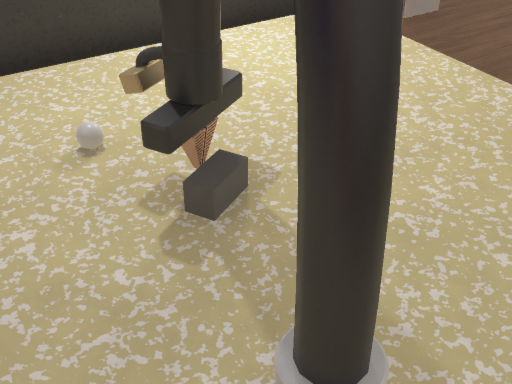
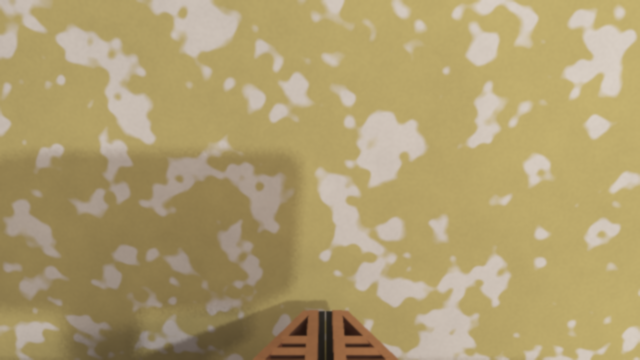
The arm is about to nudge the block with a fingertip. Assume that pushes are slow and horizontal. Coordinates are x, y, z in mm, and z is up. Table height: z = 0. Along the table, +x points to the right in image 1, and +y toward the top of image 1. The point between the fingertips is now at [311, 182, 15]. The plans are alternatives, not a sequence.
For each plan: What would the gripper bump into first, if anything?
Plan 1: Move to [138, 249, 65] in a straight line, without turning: Nothing
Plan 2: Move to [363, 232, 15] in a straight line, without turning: Nothing
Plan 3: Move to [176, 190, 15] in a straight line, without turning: Nothing
